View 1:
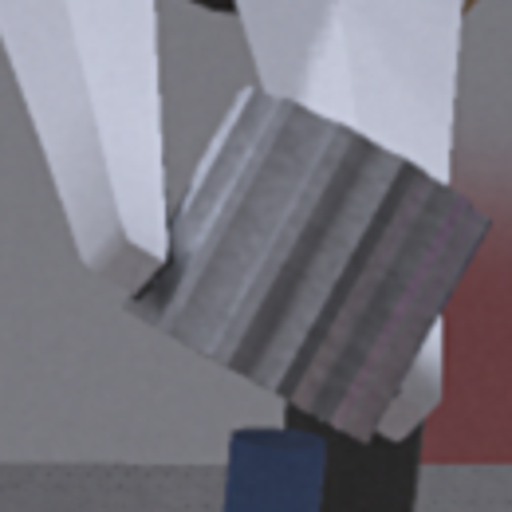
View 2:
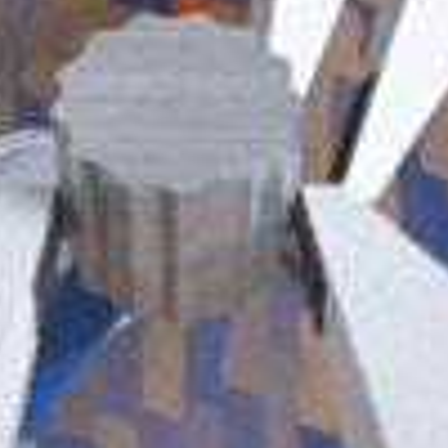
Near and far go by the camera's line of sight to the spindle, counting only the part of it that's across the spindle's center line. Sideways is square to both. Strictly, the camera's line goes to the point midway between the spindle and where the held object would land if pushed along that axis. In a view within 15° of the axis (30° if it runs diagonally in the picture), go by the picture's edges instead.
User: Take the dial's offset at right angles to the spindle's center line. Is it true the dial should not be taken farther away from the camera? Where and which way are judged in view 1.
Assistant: No
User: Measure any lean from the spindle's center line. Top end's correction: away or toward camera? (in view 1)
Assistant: toward
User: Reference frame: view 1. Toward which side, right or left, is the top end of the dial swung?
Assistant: right
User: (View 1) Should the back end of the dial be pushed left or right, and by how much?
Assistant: Left, 24°
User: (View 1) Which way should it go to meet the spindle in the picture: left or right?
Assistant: Right
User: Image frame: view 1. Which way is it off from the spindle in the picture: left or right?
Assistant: Left
